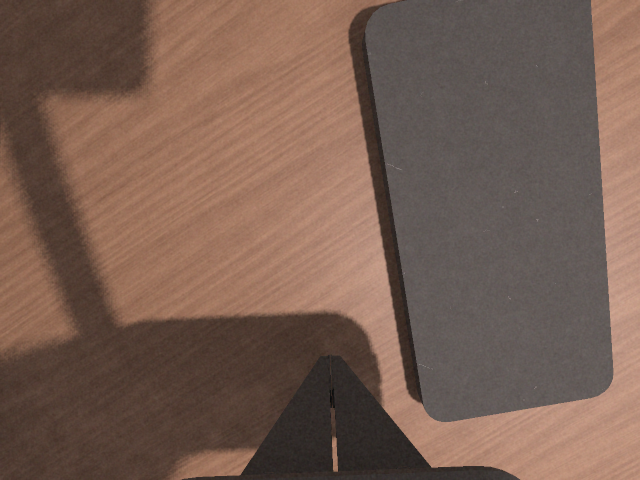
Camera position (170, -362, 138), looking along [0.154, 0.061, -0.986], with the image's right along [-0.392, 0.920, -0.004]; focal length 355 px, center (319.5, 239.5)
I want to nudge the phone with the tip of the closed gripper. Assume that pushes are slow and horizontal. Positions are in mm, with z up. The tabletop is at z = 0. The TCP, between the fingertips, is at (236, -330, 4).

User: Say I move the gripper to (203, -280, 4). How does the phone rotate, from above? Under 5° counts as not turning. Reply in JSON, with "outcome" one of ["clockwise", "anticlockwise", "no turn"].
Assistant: {"outcome": "anticlockwise"}

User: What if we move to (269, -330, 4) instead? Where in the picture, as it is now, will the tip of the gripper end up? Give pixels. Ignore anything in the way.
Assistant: (298, 431)
